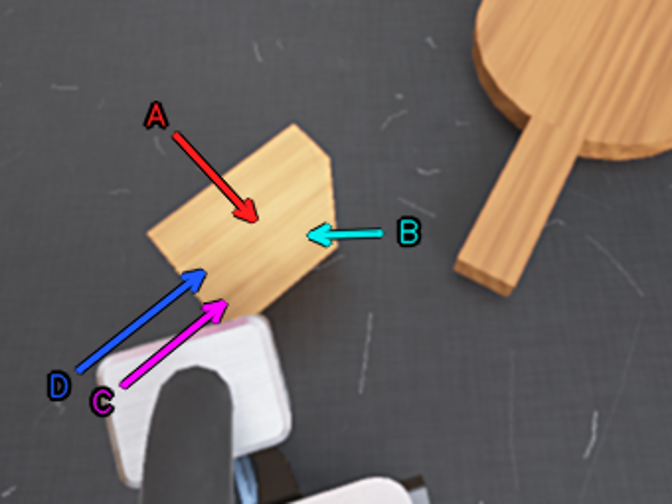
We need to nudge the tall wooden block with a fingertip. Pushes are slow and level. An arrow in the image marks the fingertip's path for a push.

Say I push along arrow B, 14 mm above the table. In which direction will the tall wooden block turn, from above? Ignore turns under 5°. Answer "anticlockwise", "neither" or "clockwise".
anticlockwise
